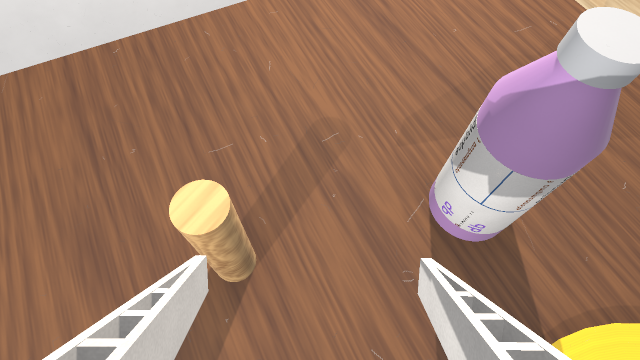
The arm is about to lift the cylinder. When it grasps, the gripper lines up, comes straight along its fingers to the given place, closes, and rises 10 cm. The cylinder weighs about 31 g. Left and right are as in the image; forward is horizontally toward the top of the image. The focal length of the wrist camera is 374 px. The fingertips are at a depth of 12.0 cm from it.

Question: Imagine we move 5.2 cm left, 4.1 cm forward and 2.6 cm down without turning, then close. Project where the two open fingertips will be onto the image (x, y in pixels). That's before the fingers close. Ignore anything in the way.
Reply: (115, 191) and (273, 194)

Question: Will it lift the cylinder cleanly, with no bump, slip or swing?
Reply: No

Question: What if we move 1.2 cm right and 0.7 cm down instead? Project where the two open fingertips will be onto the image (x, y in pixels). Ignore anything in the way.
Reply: (247, 278) and (448, 281)

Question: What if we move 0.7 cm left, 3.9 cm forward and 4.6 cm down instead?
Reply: (228, 216) and (370, 218)

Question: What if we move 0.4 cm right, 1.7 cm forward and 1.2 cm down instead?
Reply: (233, 235) and (416, 237)

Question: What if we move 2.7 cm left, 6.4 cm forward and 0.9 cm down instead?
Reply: (169, 125) and (330, 128)
